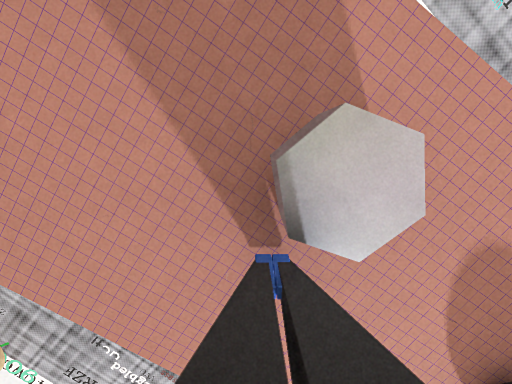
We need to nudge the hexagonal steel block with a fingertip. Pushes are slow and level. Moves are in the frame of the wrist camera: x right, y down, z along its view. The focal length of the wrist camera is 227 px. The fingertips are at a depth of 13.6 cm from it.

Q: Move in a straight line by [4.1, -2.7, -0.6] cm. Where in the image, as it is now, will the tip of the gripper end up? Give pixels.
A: [343, 215]

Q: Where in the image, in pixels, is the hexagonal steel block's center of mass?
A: [336, 180]

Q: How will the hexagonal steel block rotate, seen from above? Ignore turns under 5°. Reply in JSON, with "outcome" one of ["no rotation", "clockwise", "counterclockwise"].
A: {"outcome": "counterclockwise"}
